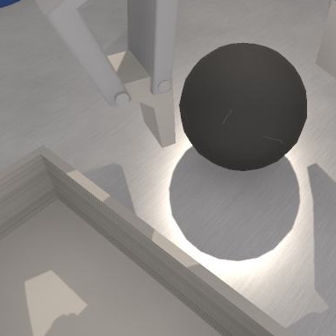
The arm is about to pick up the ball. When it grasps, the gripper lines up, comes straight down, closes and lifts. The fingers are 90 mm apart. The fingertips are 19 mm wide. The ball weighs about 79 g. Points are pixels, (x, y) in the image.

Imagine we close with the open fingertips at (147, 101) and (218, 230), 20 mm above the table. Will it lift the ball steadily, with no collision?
No
